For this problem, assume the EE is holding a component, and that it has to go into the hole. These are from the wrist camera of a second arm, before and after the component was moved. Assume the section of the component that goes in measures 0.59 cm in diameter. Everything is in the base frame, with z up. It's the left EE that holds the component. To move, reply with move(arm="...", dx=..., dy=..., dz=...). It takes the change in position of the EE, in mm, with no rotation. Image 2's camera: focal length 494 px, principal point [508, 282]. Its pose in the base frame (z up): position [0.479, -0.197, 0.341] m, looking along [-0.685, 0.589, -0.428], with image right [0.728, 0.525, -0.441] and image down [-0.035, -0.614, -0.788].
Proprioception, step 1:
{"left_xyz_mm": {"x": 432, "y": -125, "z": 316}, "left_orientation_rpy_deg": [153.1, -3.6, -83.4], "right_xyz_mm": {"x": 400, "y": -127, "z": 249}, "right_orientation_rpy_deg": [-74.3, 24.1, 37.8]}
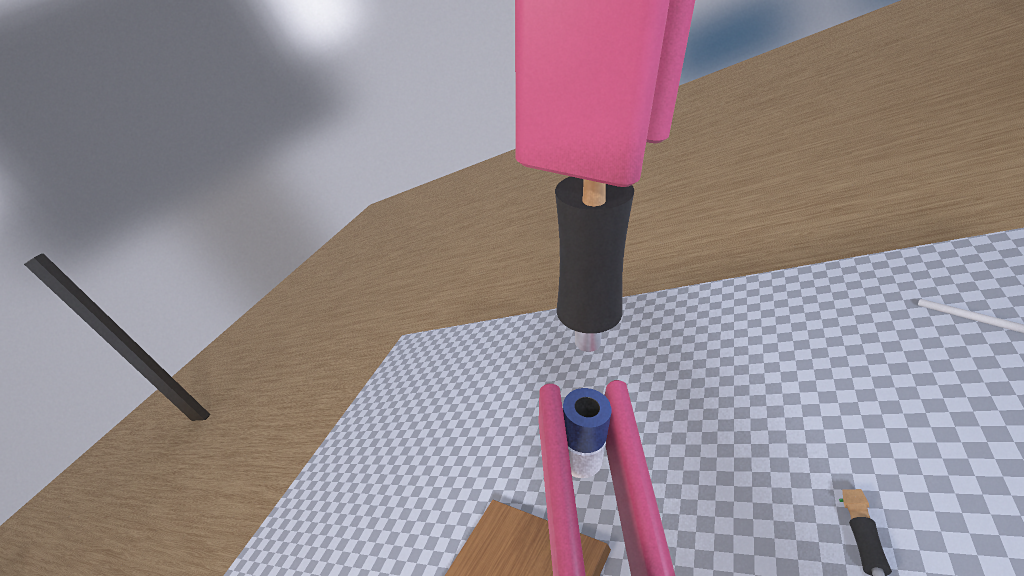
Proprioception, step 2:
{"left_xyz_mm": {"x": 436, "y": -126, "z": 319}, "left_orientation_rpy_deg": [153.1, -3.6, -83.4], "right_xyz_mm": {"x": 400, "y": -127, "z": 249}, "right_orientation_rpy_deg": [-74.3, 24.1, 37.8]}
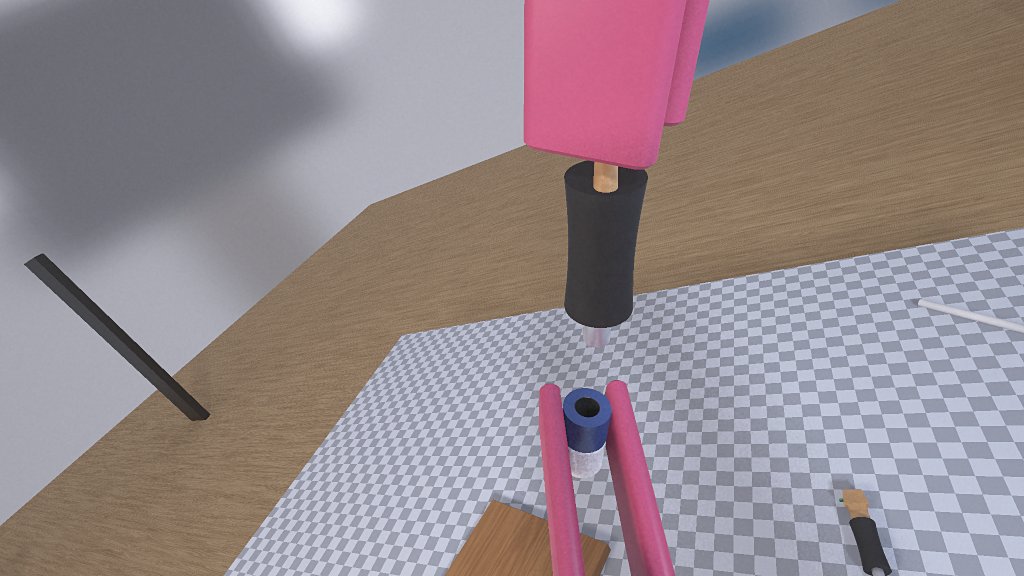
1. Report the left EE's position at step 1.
{"x": 432, "y": -125, "z": 316}
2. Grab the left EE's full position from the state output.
{"x": 436, "y": -126, "z": 319}
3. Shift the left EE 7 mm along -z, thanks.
move(arm="left", dx=0, dy=0, dz=-7)
